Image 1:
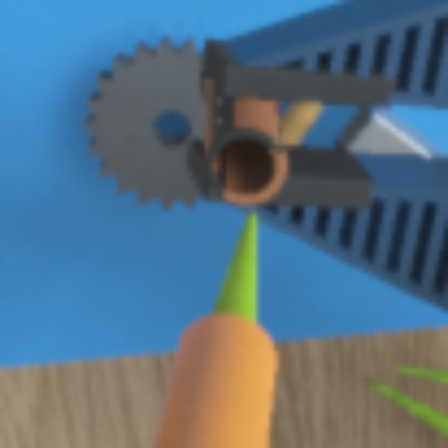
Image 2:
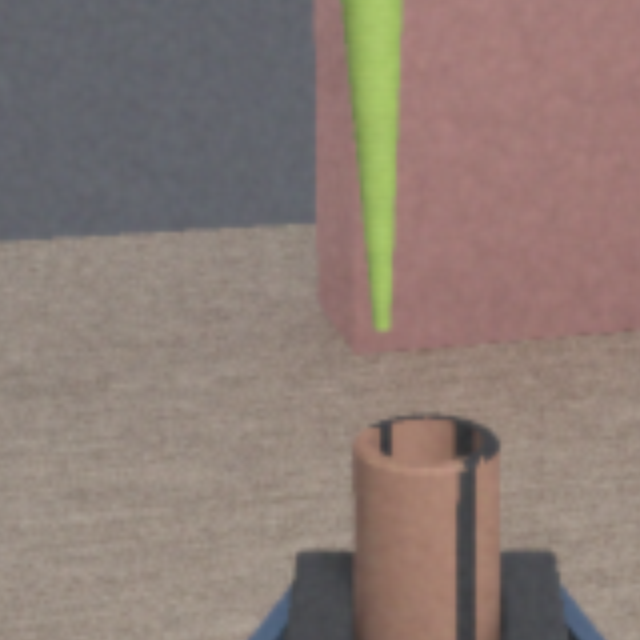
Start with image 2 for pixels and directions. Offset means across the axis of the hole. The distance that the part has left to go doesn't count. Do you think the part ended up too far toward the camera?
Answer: Yes
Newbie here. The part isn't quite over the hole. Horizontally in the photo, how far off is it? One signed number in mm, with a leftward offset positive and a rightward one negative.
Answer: +4 mm
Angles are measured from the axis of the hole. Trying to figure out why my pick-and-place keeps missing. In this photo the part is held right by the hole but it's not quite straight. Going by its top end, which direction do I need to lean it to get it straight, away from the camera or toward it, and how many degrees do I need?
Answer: Toward the camera, 5.1°
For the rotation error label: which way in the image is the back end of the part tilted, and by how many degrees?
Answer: Left, 1.7°
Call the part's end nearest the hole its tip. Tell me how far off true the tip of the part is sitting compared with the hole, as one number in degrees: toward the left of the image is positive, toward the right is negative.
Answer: -1.7°
